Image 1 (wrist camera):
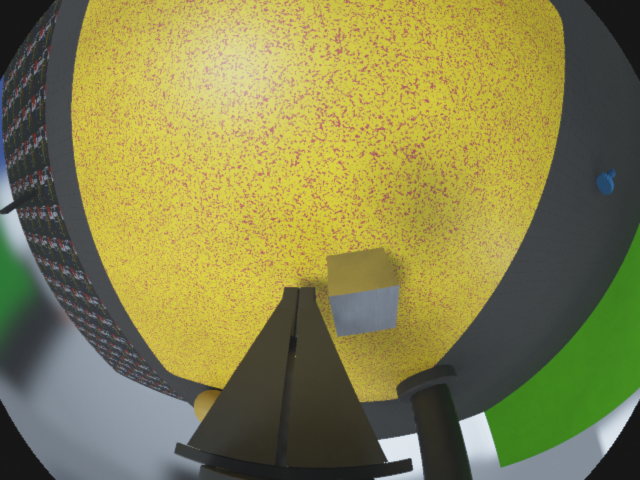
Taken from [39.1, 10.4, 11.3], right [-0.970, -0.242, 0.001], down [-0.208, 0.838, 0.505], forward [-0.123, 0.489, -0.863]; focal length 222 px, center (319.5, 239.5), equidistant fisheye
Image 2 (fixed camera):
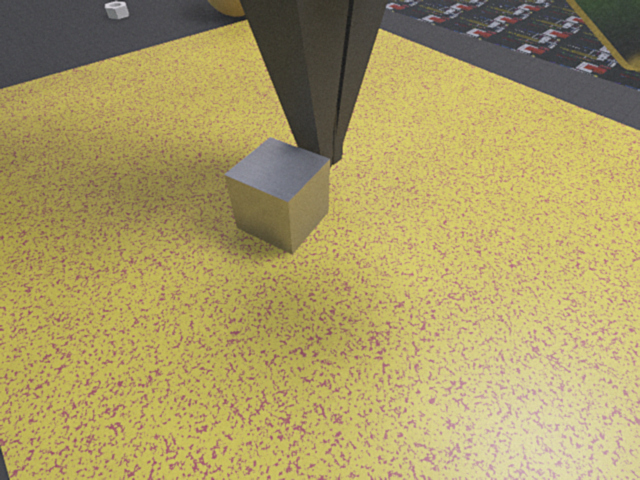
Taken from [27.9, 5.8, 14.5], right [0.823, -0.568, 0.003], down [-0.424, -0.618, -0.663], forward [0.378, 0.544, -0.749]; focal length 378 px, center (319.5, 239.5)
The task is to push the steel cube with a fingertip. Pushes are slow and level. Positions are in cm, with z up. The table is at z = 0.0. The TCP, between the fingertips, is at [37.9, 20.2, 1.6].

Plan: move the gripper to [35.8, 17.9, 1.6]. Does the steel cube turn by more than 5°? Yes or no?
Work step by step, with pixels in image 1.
The push goes from [300, 297] to [343, 276].
In image 1, it goes mostly right.
The center of mass is at [361, 291].
The push's line passes above the center of mass.
Pushing right, above the center of mass, turns it clockwise.
Answer: Yes
